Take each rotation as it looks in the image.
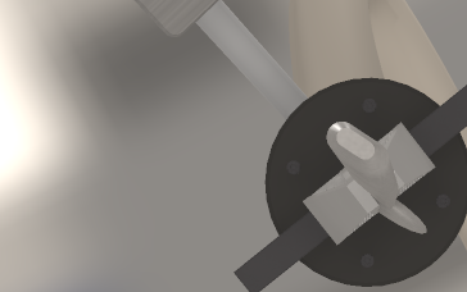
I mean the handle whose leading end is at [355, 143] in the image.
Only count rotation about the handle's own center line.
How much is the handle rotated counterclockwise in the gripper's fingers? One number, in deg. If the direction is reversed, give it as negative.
+18
